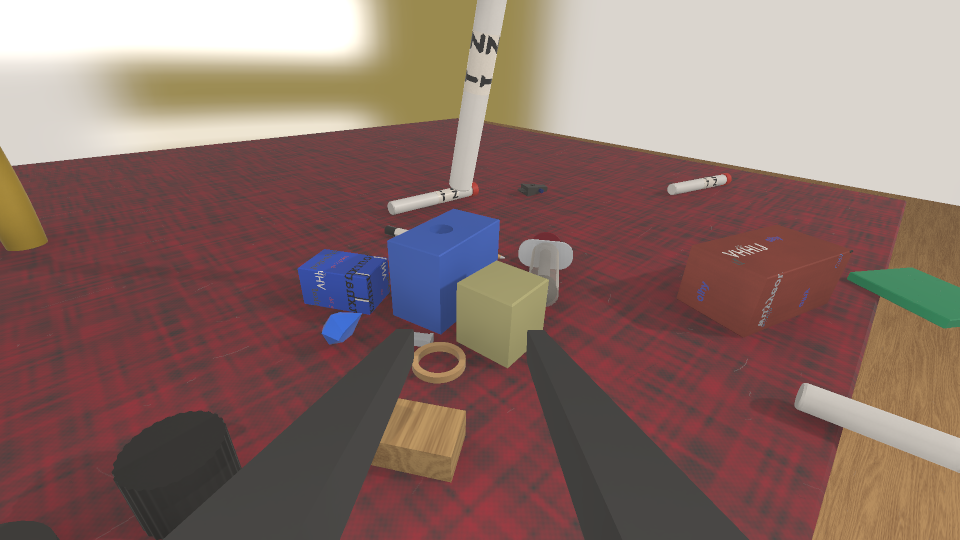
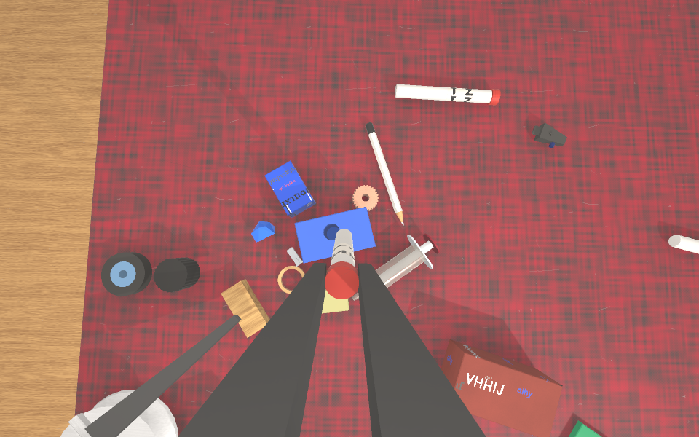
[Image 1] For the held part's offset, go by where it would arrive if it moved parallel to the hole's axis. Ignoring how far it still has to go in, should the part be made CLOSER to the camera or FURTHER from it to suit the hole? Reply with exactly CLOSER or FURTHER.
CLOSER
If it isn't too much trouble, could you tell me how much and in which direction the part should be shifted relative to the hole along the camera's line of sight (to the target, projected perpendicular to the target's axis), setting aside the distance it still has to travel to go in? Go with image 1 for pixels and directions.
4 mm toward the camera
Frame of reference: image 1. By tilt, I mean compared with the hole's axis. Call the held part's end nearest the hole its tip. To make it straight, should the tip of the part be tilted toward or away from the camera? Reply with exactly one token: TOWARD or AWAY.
TOWARD
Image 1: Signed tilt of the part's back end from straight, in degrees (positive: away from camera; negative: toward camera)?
-10°
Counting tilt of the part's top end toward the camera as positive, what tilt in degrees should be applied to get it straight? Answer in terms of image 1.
-10°
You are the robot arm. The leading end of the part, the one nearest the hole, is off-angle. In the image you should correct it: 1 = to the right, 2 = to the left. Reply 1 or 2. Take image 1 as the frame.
1
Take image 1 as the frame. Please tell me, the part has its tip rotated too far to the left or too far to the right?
Too far to the left.
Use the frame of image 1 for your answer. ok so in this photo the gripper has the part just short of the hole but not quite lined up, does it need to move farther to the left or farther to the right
farther to the left
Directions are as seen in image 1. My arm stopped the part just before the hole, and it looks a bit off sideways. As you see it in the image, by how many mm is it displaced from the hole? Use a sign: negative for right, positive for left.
-12 mm
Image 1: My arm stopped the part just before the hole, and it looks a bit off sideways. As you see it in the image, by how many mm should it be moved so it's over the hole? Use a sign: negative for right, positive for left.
+12 mm
